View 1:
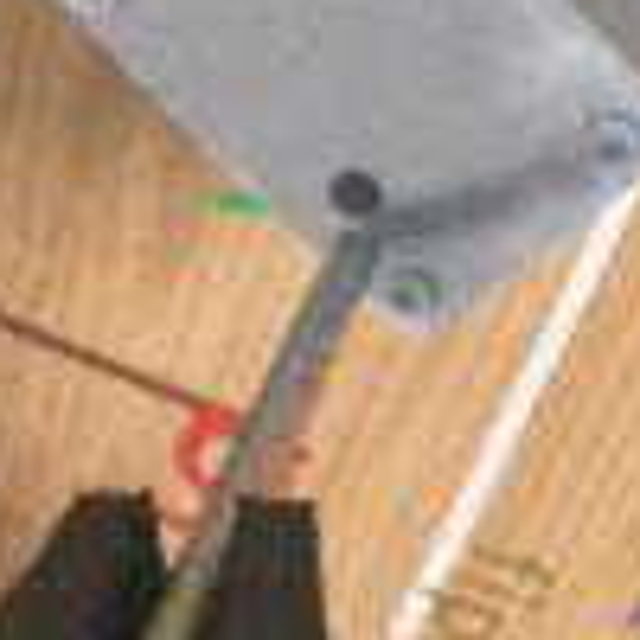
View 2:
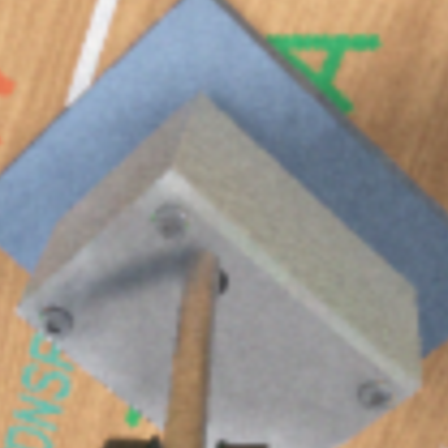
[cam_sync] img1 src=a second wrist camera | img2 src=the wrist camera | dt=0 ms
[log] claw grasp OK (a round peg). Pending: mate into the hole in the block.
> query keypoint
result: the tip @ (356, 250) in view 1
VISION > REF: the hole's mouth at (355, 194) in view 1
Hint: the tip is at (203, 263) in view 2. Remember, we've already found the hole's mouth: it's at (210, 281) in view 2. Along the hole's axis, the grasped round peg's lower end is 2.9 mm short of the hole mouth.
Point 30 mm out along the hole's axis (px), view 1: (295, 361)
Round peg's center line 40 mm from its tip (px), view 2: (185, 428)
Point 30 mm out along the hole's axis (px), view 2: (185, 396)
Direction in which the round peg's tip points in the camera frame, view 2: [-0.13, -0.32, 0.94]
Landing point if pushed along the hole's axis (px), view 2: (205, 254)
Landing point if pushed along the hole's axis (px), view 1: (361, 236)
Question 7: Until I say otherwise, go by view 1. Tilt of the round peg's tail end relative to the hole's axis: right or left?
Left
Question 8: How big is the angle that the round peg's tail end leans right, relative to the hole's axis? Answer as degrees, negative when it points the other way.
-4
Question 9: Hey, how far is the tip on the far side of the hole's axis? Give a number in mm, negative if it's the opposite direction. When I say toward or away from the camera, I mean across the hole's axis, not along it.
5
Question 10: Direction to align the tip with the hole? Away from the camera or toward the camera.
Toward
